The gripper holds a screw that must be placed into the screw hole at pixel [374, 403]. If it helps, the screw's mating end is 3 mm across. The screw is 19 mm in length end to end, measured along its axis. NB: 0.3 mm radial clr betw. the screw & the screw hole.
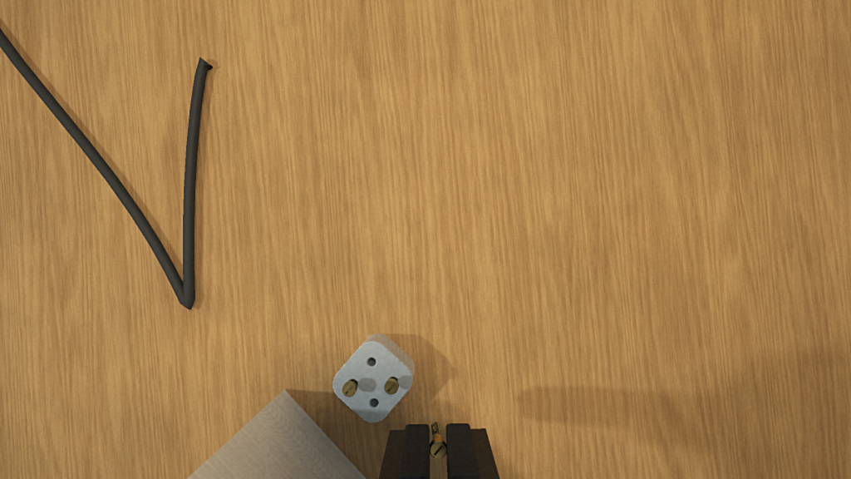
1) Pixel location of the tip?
[435, 425]

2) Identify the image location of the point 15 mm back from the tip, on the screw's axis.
[437, 445]

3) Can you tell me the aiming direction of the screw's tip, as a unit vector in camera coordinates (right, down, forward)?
[-0.03, 0.02, 1.00]

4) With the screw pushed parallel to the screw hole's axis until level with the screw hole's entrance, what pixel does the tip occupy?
[435, 407]

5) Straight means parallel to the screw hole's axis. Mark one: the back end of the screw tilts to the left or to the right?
right

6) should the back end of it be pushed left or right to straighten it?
left

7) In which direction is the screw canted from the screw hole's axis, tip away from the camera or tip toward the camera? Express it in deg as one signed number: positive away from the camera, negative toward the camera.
1

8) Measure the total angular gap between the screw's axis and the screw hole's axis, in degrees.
4 deg
